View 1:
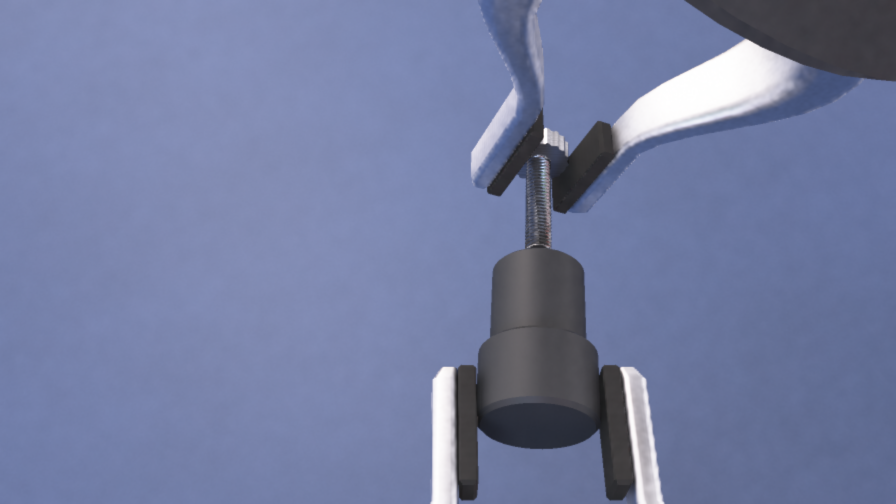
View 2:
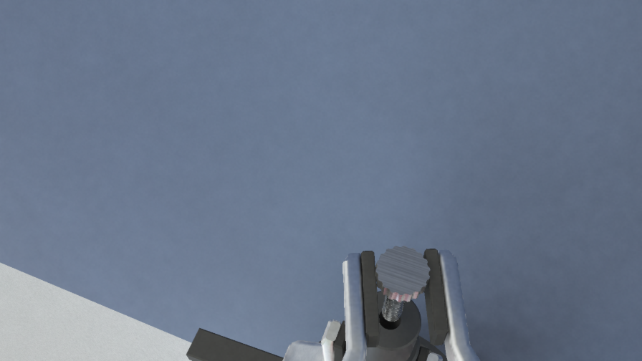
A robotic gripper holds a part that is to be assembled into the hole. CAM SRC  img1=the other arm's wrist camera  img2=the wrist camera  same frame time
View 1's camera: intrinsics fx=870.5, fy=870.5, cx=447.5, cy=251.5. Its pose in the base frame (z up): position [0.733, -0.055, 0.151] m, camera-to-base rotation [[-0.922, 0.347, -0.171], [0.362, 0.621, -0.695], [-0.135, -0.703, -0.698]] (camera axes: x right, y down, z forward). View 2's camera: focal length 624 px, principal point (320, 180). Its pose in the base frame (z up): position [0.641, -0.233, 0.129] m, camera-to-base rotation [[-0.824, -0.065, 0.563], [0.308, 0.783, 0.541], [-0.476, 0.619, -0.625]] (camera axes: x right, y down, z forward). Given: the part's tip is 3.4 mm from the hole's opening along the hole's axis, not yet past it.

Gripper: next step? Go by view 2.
It's lined up and straight, so guide it straight in.
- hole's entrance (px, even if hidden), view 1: (538, 272)
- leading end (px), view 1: (538, 252)
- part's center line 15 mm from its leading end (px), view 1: (538, 173)
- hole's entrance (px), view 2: (389, 318)
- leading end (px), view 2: (391, 312)
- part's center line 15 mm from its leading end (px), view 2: (399, 282)
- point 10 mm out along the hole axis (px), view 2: (394, 300)
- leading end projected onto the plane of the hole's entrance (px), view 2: (389, 318)
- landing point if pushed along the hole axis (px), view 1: (538, 272)
